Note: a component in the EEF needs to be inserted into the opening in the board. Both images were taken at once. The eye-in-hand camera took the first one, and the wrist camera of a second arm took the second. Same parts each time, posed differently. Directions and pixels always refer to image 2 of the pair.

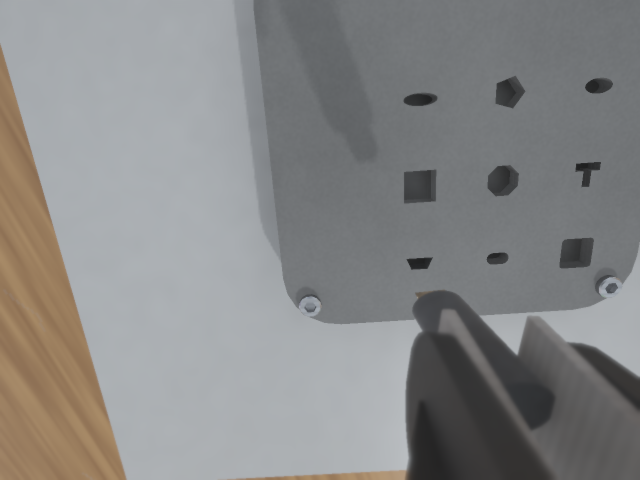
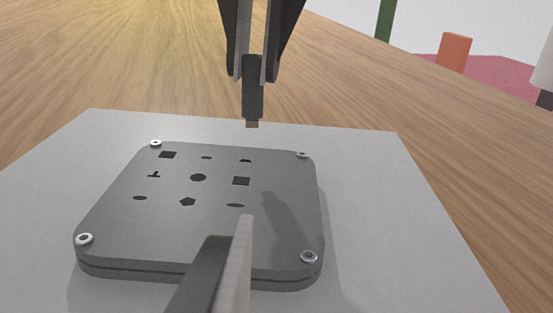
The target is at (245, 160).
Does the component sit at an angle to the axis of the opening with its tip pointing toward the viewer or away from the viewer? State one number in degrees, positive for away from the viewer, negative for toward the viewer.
2
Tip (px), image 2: (252, 126)
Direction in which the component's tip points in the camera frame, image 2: [-0.04, 0.87, 0.49]

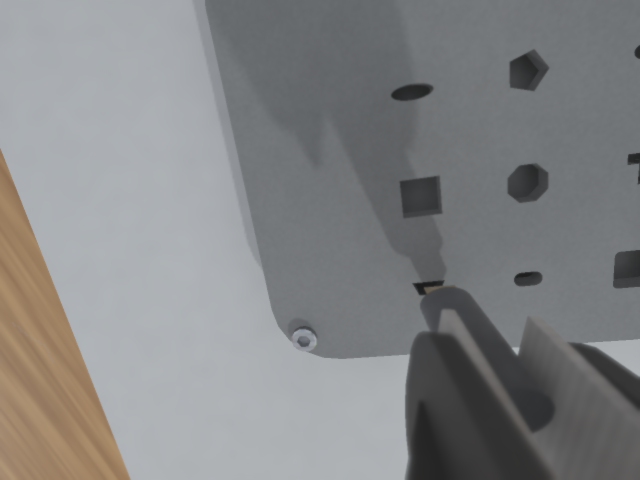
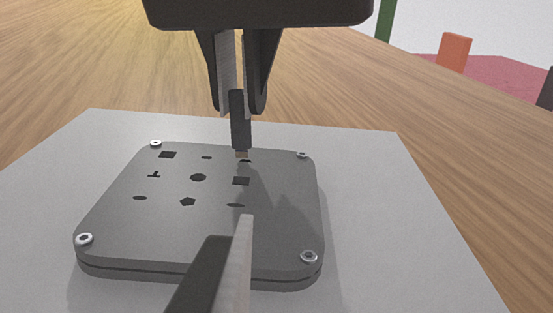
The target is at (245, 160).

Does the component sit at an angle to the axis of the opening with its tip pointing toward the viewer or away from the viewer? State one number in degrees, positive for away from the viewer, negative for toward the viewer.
-1

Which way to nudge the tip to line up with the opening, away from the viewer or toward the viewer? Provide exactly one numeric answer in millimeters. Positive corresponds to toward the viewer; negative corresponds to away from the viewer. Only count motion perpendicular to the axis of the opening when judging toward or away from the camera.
0.3
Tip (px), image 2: (242, 156)
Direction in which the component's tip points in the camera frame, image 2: [0.00, 0.89, 0.45]

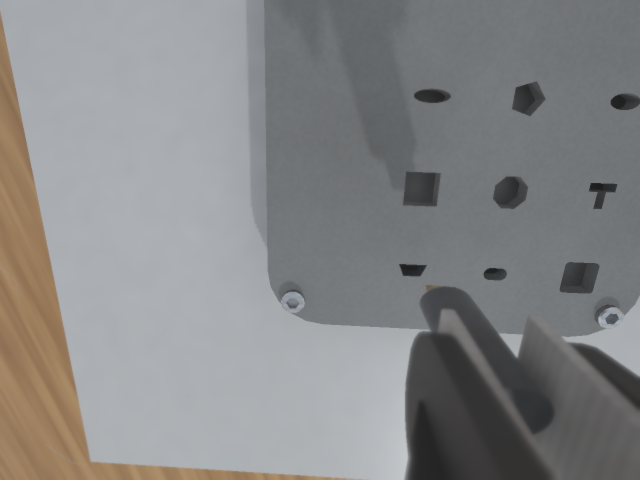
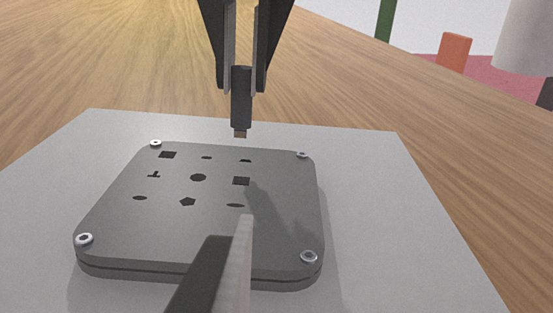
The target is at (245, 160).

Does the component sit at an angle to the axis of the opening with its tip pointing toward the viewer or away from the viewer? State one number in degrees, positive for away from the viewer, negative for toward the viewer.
0

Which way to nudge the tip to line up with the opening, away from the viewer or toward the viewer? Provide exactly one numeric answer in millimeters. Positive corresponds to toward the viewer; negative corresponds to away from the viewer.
-0.5
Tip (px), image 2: (240, 137)
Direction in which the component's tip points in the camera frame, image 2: [-0.07, 0.89, 0.46]

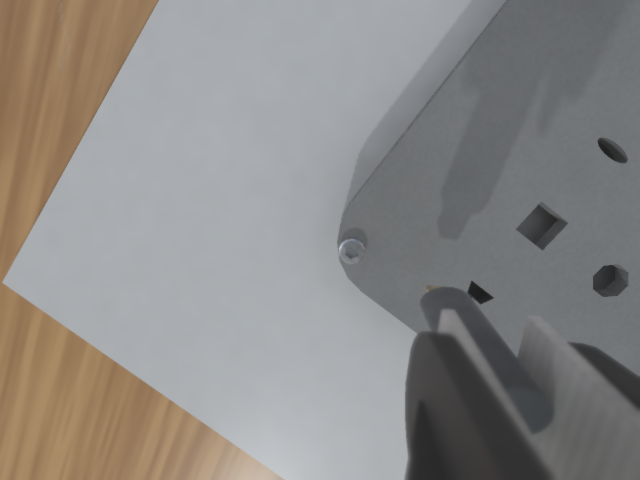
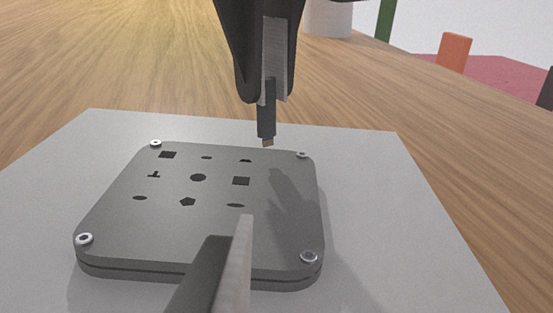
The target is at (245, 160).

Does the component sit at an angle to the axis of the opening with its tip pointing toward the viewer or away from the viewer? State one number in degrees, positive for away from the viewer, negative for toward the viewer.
-3

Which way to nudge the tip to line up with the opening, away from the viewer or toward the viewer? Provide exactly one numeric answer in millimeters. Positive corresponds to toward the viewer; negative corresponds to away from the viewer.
2.9
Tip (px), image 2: (267, 145)
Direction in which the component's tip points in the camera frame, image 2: [0.01, 0.91, 0.41]

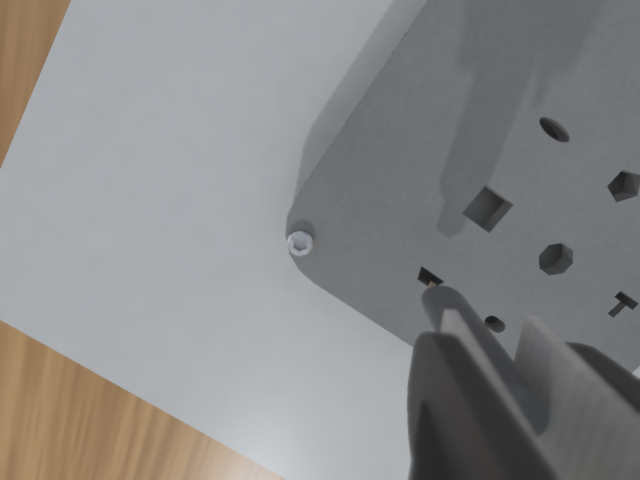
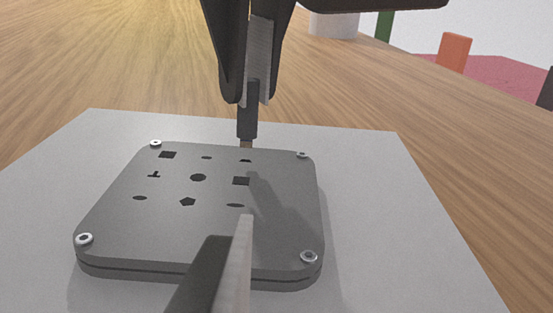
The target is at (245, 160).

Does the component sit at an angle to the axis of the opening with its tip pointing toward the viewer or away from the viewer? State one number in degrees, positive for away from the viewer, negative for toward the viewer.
0

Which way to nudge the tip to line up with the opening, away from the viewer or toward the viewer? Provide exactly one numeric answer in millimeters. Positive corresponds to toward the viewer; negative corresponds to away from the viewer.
0.0
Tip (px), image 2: (246, 146)
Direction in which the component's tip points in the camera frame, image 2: [-0.07, 0.89, 0.46]
